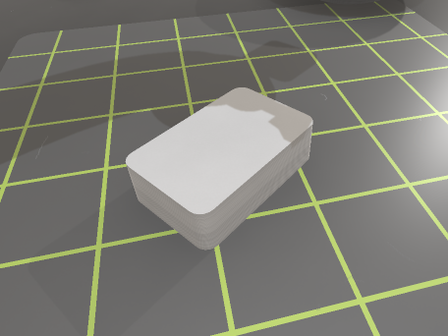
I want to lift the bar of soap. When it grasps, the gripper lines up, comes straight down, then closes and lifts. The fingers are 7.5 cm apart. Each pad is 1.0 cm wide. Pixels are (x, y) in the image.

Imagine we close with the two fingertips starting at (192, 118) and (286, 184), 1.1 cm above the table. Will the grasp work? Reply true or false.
true
